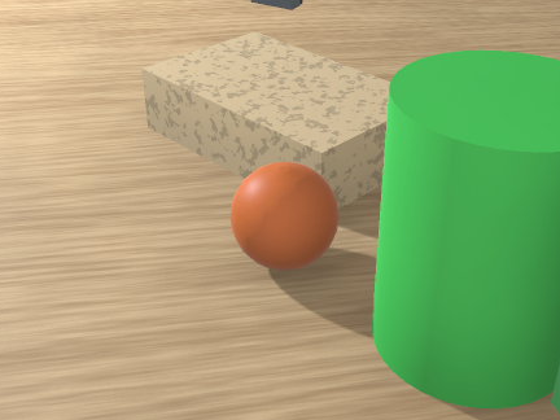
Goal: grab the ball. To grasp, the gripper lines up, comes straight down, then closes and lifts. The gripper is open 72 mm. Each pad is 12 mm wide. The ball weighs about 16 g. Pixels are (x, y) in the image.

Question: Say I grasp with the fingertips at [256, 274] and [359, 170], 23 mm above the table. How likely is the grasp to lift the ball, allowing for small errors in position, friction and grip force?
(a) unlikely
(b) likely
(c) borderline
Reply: c
